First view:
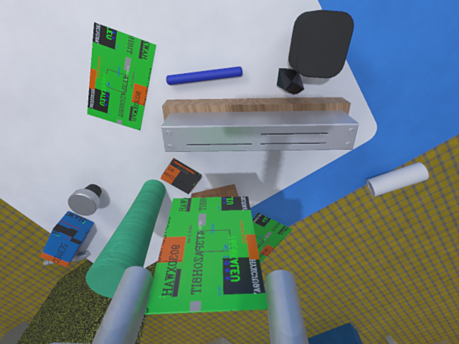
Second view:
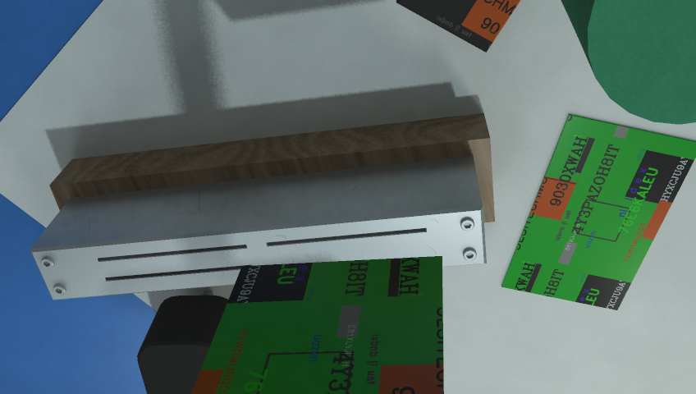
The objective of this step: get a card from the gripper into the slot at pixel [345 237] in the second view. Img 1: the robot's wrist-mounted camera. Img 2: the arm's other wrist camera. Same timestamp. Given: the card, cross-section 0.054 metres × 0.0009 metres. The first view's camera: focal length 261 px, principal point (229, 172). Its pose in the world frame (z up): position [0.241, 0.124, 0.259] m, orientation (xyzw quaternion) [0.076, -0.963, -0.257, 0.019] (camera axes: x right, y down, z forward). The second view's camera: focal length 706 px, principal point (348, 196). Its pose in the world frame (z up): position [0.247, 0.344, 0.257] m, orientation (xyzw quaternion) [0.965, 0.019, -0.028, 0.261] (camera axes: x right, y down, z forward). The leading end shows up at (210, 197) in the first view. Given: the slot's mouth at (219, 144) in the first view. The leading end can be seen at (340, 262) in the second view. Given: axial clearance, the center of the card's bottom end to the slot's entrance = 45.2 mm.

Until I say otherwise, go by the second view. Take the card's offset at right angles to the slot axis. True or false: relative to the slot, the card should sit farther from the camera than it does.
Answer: True
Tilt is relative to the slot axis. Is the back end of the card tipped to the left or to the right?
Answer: left
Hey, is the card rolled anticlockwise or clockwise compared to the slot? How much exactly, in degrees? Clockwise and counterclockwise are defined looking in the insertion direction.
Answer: 1 deg clockwise
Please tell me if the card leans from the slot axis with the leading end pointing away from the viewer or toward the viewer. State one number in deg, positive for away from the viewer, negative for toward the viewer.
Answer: -1
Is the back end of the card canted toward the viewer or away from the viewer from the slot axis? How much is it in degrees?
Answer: 1 deg away
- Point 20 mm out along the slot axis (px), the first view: (218, 155)
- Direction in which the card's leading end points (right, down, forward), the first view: [-0.04, -0.50, 0.87]
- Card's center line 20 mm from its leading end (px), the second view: (330, 310)
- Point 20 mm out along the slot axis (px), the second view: (341, 272)
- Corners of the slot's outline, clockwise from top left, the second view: (269, 242), (422, 228), (422, 231), (270, 245)
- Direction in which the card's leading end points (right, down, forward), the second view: [0.11, -0.51, 0.85]
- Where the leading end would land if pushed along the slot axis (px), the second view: (350, 179)
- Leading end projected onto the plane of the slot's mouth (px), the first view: (214, 167)
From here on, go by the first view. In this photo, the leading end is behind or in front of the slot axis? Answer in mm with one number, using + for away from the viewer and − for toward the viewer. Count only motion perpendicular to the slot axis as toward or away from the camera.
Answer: 22.1
